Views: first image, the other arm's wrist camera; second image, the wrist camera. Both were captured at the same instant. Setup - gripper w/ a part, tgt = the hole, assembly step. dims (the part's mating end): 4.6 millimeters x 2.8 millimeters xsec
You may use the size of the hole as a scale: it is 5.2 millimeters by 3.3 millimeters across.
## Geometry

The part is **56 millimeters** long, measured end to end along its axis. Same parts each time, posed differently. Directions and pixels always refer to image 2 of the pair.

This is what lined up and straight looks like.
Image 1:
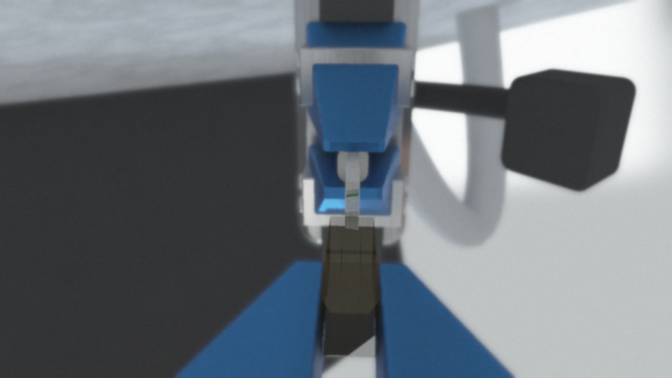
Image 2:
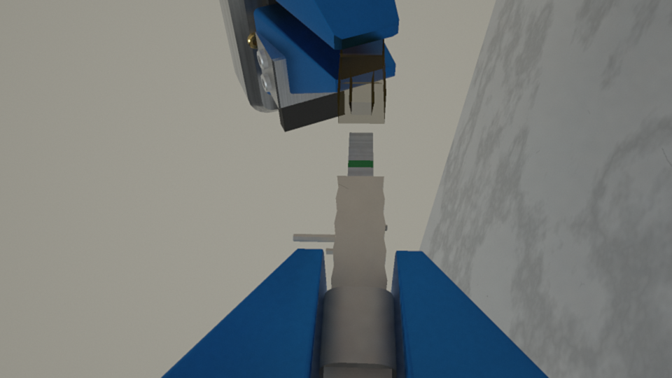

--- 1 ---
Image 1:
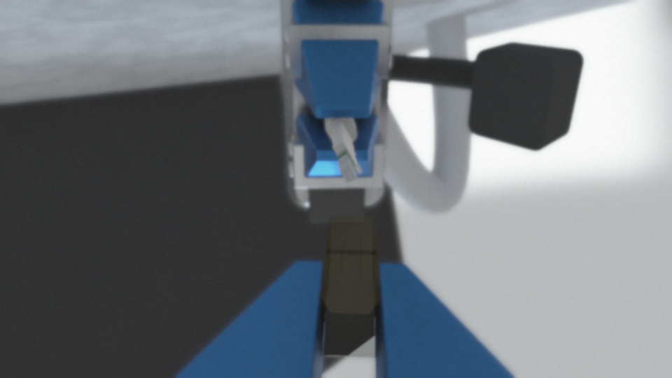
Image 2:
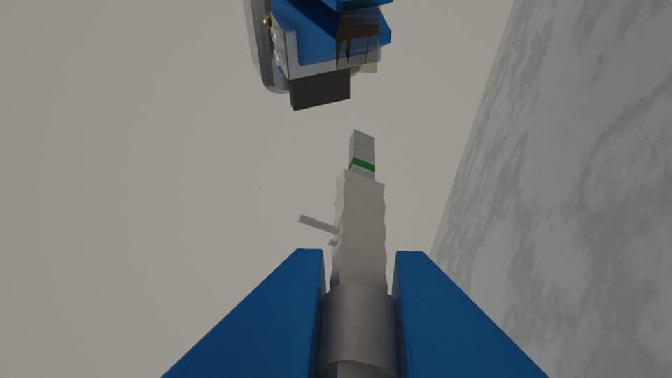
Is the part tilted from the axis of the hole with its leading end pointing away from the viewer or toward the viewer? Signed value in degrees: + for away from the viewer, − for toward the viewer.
-4.0
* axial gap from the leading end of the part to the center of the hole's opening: 29.2 mm

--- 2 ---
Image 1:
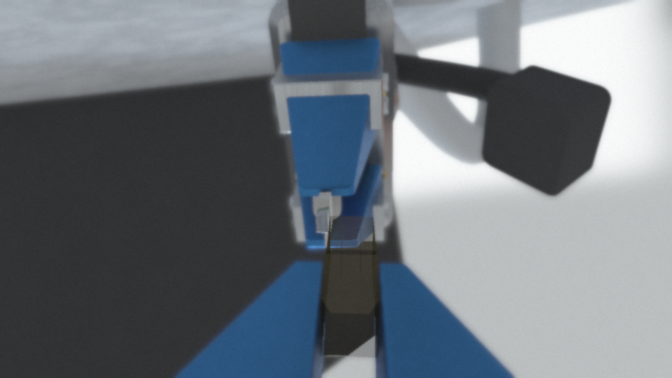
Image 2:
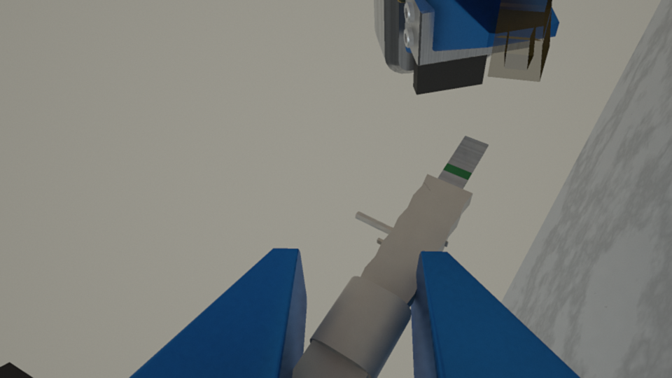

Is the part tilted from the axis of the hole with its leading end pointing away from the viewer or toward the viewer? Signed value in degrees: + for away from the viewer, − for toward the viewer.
-0.7
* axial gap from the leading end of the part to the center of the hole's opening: 17.1 mm
